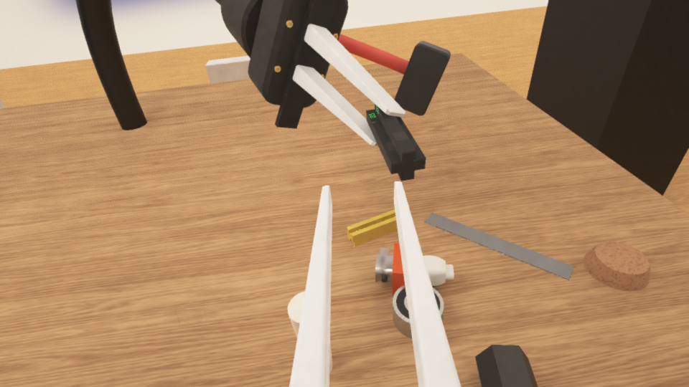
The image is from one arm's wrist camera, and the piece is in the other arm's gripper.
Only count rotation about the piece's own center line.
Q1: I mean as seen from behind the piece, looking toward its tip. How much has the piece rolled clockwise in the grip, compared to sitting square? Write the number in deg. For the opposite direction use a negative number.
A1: 25
